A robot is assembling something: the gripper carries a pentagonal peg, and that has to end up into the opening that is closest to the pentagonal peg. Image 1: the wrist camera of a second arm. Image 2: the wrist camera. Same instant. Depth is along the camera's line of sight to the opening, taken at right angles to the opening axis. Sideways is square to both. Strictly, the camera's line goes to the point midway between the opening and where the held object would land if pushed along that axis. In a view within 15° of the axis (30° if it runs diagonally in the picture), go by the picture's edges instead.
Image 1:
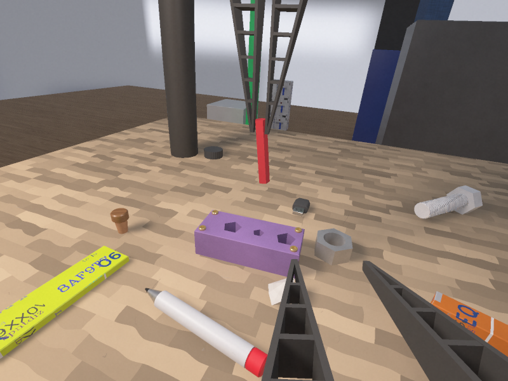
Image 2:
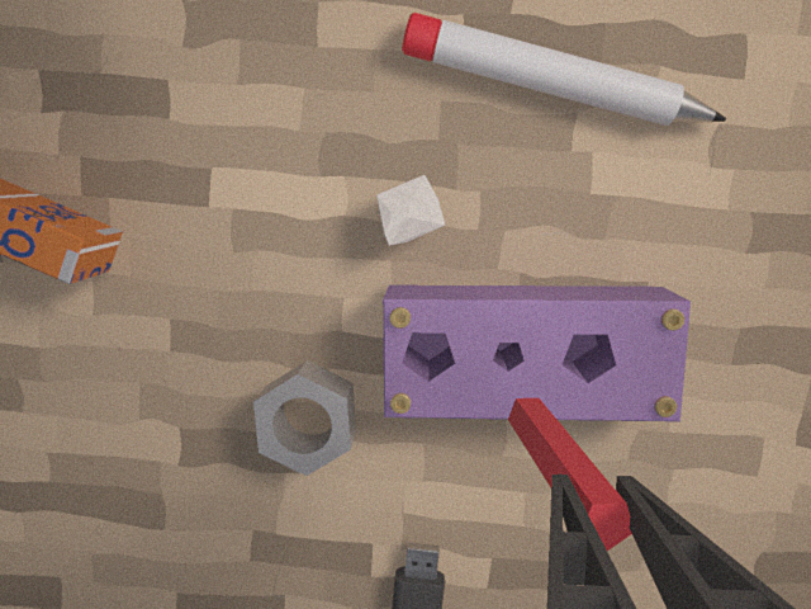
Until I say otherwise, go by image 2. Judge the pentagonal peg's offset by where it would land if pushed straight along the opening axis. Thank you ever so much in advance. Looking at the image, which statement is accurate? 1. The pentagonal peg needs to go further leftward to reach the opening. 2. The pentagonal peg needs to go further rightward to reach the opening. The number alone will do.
2
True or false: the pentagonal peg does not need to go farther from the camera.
False
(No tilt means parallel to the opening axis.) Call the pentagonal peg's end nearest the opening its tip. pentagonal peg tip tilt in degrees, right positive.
-7
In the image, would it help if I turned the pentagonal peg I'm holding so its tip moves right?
Yes
